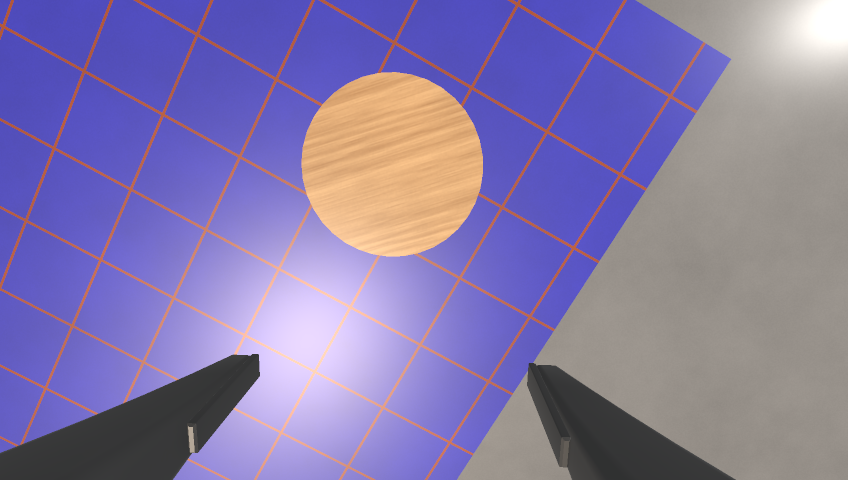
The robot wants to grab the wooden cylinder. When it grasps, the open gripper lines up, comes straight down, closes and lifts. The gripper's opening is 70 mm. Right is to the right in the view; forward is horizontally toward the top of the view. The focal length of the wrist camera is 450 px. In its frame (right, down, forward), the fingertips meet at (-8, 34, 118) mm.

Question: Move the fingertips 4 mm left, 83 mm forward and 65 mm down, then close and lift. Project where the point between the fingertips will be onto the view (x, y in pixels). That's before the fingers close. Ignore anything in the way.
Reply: (397, 79)

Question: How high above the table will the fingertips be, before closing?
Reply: 54 mm

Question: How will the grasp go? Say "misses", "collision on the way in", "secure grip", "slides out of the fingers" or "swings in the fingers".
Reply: slides out of the fingers

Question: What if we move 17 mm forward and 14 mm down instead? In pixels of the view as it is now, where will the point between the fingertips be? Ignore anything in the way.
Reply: (396, 291)

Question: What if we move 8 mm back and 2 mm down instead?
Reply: (394, 393)
